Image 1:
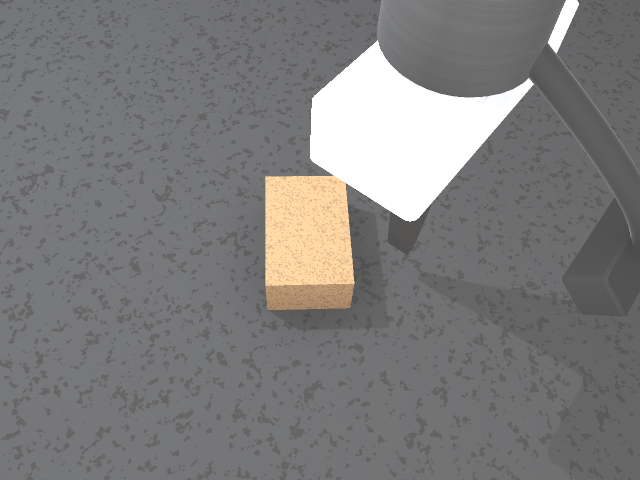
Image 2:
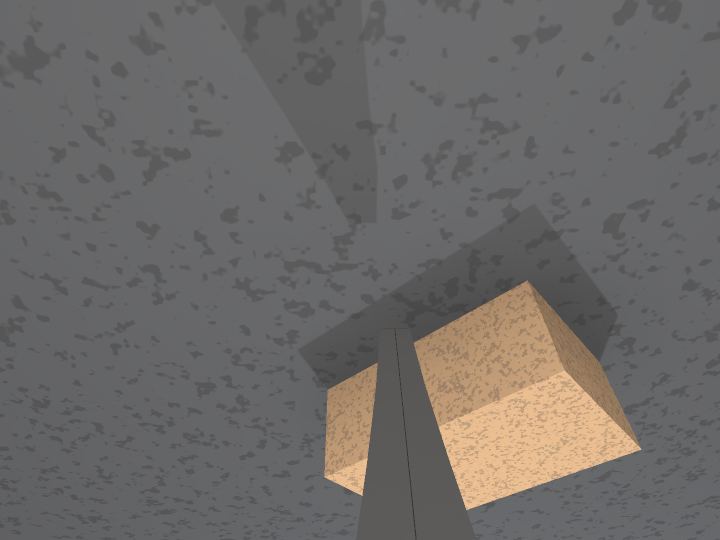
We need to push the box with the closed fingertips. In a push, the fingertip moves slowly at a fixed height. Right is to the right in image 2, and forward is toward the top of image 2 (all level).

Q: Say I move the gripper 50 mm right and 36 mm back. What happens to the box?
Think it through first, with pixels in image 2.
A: The push goes from (393, 344) to (548, 415).
In image 2, it goes mostly right.
The center of mass is at (469, 416). Projected to the push's height, it's at (475, 448).
The push's line passes above the center of mass.
Pushing right, above the center of mass, turns it clockwise.
Answer: It slides, and turns clockwise by about 30° (seen from above).
